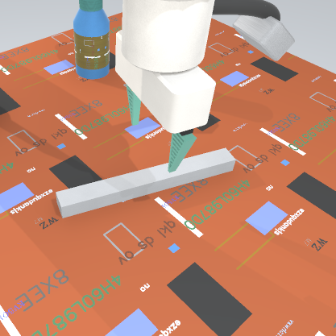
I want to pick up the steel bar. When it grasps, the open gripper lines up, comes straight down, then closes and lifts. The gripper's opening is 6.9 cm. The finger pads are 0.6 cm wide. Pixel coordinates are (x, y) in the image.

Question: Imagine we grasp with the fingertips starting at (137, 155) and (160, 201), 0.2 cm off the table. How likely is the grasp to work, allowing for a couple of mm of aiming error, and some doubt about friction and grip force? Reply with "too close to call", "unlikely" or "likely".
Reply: likely
